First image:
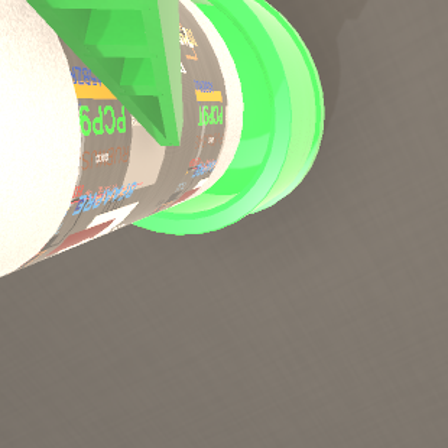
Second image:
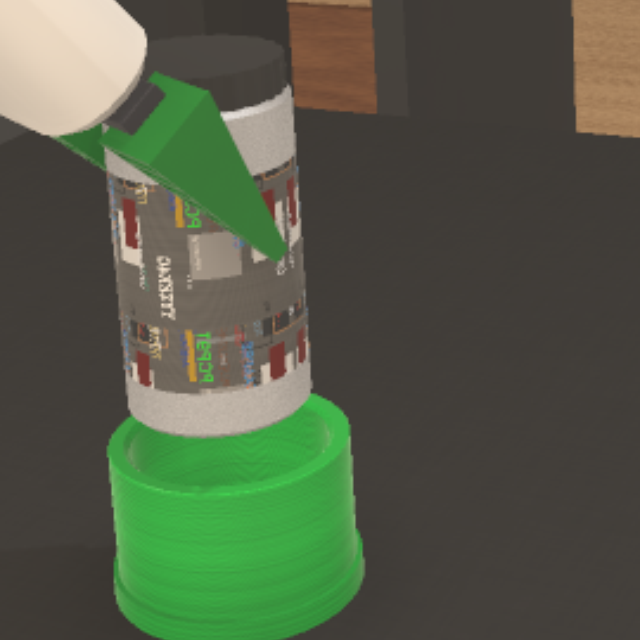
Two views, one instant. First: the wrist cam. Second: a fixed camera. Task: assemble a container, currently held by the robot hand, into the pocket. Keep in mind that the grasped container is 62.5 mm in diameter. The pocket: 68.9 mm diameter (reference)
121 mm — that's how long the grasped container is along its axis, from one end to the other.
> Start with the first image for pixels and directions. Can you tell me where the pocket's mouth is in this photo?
(161, 105)
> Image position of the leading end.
(138, 96)
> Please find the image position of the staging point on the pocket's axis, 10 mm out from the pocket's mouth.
(147, 105)
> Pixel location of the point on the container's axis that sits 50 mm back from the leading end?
(27, 92)
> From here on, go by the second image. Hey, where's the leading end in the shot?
(220, 398)
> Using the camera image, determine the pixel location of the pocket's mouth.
(229, 435)
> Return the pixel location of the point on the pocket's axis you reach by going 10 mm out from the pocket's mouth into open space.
(227, 408)
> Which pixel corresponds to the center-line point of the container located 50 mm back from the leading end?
(209, 260)
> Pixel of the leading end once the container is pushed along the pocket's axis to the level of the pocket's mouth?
(223, 437)
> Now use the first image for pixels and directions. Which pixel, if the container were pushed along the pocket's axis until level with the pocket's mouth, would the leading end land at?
(159, 97)
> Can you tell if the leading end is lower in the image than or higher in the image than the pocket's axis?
Higher
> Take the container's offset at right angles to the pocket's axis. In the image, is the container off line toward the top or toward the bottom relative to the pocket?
Toward the top
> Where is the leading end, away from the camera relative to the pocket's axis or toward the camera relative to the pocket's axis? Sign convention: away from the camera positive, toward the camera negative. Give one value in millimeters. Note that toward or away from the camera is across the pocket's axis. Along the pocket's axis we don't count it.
+0.1
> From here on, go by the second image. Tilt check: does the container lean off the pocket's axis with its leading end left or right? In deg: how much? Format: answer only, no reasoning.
0 deg
